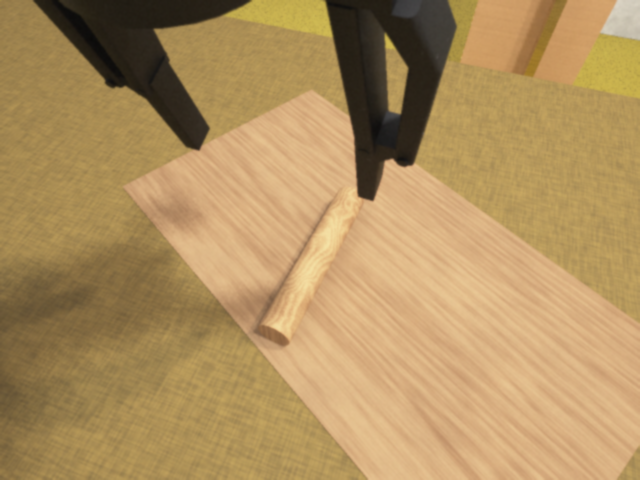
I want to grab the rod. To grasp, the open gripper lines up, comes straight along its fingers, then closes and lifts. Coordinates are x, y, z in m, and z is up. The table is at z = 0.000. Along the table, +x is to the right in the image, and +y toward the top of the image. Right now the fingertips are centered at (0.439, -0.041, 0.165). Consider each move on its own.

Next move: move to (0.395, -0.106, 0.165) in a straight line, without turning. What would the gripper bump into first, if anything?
Nothing

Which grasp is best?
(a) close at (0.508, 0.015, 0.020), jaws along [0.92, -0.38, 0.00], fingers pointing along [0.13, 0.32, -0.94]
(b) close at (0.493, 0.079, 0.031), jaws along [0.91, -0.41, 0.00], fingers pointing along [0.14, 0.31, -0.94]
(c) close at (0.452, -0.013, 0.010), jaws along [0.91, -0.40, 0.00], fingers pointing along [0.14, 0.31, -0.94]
(c)

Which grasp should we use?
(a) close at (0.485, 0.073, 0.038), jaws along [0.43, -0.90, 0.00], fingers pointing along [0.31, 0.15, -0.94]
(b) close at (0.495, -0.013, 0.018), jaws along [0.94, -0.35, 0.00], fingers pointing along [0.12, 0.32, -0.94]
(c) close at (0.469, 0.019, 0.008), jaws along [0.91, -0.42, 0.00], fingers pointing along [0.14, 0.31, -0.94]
(c)

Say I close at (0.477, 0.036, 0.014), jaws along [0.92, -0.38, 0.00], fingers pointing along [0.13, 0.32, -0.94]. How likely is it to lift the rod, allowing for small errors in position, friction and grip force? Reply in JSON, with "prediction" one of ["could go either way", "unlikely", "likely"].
{"prediction": "likely"}

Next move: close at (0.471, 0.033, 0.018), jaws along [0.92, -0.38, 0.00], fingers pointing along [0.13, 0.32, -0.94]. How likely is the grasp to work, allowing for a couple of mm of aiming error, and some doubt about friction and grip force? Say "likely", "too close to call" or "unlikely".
likely
